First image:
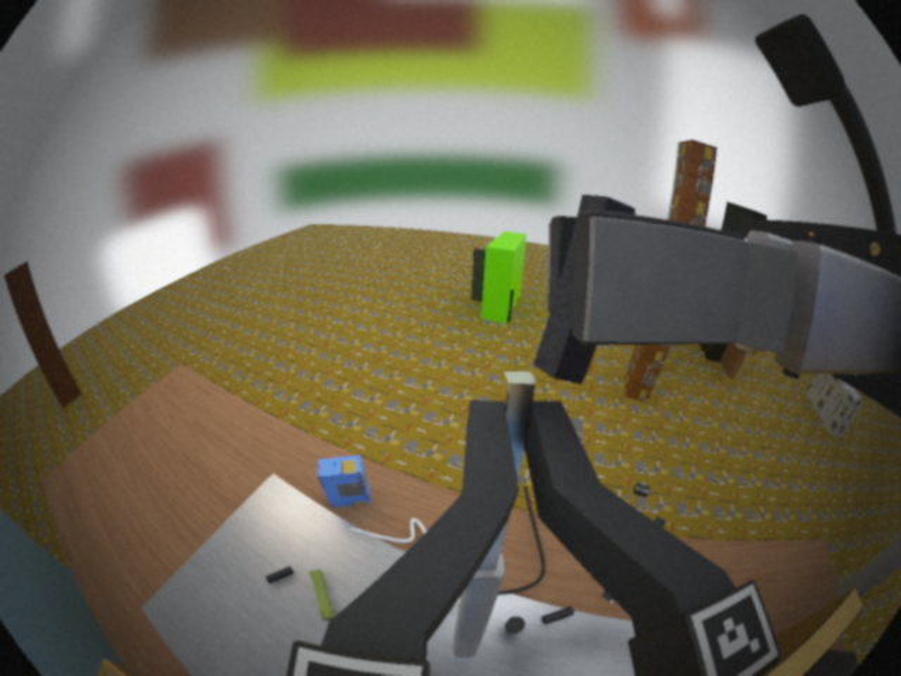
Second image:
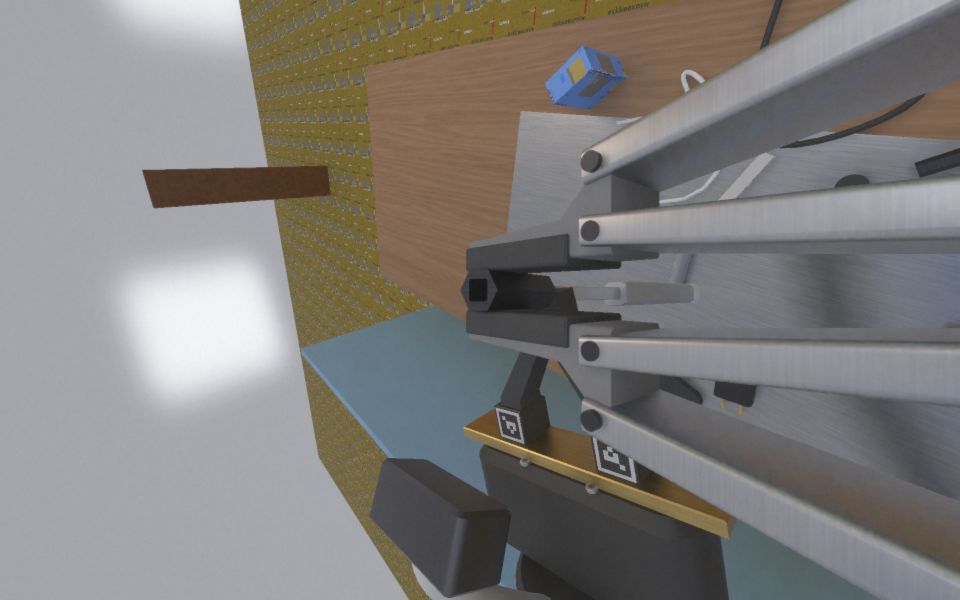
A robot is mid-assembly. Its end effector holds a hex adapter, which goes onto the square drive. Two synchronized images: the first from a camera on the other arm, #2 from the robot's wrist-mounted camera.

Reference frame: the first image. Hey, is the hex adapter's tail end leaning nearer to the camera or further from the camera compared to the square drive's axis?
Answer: Further

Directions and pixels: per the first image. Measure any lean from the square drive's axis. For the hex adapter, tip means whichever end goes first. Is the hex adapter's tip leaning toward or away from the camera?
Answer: It's leaning toward the camera.

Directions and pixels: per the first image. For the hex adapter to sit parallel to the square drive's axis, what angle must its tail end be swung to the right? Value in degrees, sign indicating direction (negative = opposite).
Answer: -11

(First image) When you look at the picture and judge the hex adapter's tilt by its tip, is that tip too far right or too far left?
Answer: The tip is too far left.

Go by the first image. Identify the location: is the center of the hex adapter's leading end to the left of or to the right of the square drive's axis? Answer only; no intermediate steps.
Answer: Right

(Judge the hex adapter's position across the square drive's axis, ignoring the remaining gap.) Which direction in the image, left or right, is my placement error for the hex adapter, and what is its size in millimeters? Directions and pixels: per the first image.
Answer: Right, 8.9 mm

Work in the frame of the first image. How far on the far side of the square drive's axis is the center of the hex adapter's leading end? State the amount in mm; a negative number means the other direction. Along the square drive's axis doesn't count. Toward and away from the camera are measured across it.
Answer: 3.4

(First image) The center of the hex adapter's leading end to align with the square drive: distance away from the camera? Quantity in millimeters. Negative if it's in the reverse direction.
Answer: -3.4

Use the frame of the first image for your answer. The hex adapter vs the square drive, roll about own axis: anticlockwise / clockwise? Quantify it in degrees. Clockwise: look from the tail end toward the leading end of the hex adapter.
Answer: Clockwise, 3°

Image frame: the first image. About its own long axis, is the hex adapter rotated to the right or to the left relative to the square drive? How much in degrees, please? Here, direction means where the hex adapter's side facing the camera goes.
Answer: Left, 3°
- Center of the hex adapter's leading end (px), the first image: x=560, y=371
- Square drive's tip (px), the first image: x=519, y=377
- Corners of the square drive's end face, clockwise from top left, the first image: x=503, y=371, x=530, y=372, x=536, y=383, x=508, y=383
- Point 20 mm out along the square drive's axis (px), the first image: x=529, y=288
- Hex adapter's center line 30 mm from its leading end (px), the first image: x=600, y=244
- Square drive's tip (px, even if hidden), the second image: x=524, y=293
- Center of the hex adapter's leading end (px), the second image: x=541, y=292
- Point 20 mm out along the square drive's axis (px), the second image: x=487, y=293
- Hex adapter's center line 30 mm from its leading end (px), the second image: x=496, y=290
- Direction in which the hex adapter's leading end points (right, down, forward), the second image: [0.61, 0.02, 0.80]
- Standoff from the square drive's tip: 1.4 mm
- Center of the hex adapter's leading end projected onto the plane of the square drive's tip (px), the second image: x=543, y=292
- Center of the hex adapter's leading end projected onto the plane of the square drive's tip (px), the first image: x=559, y=377

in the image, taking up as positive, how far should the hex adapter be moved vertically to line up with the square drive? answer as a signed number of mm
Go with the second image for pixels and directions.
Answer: -0.7 mm

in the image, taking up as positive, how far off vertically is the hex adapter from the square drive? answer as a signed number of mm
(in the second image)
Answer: +0.7 mm
